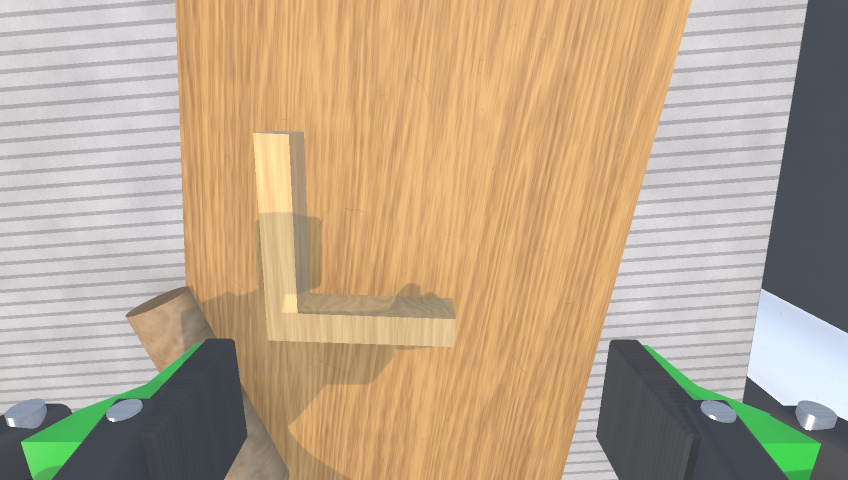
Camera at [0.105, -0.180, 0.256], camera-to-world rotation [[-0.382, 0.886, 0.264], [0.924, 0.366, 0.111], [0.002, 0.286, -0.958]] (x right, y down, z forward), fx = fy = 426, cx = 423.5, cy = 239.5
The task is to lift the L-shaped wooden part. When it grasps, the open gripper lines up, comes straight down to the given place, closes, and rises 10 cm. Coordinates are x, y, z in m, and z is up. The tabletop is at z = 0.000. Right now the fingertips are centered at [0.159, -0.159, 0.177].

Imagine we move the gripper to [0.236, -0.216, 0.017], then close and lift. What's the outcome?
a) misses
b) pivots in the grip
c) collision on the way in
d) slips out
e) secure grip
c

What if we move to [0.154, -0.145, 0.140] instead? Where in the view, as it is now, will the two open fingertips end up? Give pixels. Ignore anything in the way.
[341, 314] and [599, 315]

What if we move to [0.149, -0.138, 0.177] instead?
[347, 385] and [707, 386]
